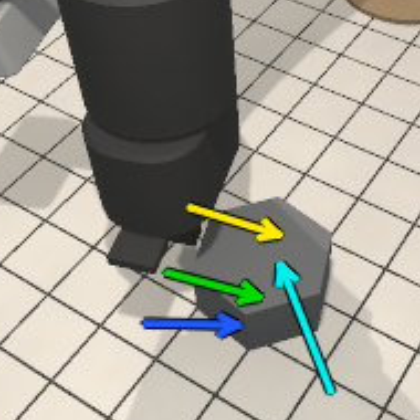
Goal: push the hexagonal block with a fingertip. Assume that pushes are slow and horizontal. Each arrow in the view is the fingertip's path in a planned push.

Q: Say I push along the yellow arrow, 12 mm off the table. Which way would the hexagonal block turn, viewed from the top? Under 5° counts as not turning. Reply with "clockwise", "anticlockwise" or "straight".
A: clockwise

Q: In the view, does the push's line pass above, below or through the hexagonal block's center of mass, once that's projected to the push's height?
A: Above it
